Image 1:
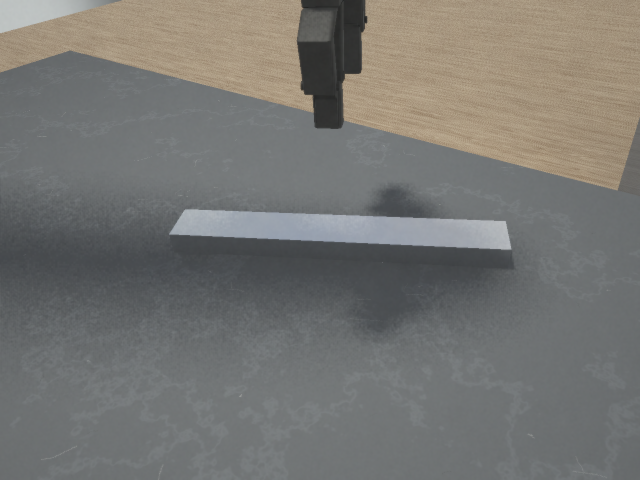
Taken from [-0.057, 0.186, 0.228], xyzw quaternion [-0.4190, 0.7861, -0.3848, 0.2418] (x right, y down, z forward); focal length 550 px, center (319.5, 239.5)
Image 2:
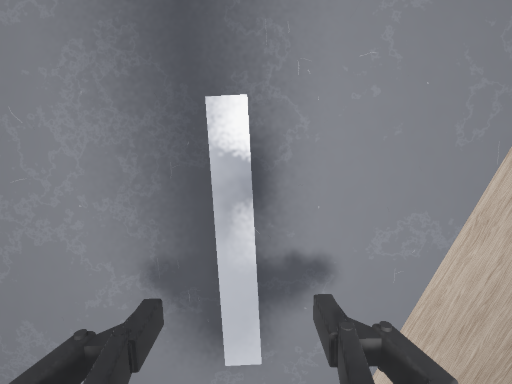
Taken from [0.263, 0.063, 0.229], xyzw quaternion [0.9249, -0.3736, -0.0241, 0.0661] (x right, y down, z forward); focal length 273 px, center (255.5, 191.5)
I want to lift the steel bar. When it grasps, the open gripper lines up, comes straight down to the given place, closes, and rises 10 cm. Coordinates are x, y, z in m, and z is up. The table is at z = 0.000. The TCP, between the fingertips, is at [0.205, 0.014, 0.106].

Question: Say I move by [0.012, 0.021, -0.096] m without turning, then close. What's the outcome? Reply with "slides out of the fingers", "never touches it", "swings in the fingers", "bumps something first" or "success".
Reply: success
